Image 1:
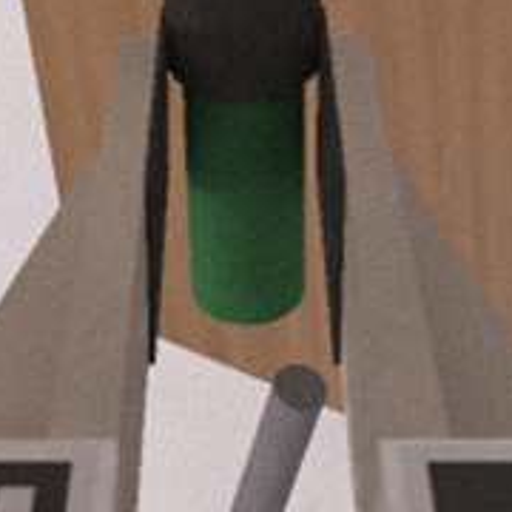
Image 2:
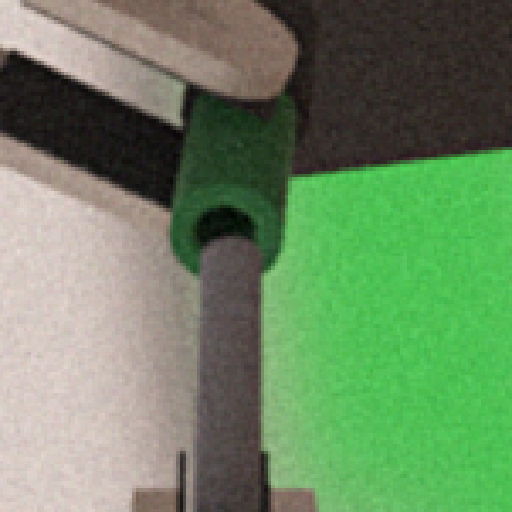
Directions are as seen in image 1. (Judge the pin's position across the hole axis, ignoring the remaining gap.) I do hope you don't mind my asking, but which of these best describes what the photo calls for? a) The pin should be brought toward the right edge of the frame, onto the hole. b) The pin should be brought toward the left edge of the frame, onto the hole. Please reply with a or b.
b

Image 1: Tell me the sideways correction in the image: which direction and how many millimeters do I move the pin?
Left, 5.3 mm

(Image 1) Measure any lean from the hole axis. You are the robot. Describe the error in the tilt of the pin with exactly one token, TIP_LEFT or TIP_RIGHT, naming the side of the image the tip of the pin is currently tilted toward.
TIP_RIGHT

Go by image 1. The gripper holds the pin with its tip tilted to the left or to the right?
The tip is tilted to the right.

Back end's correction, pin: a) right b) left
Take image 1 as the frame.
a

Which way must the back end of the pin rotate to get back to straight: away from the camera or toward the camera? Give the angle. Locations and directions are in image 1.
Toward the camera, 9°

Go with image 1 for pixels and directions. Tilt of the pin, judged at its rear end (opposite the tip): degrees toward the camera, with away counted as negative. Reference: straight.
-9°
